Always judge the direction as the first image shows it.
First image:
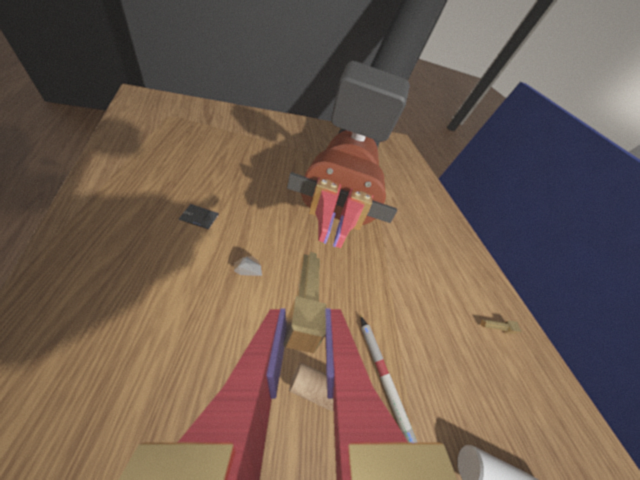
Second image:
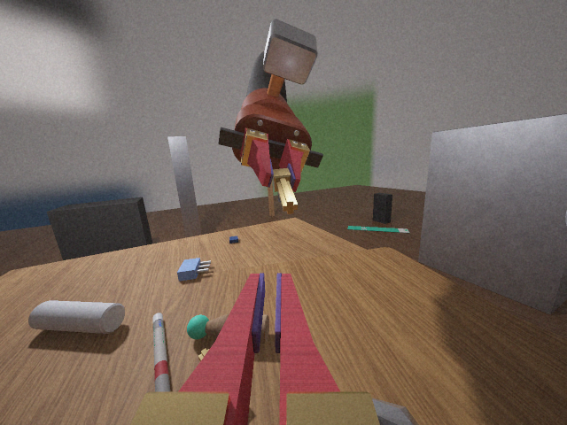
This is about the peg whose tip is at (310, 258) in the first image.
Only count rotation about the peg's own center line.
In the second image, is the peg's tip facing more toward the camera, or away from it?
toward
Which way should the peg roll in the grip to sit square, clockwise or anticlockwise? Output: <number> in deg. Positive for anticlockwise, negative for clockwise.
19.4
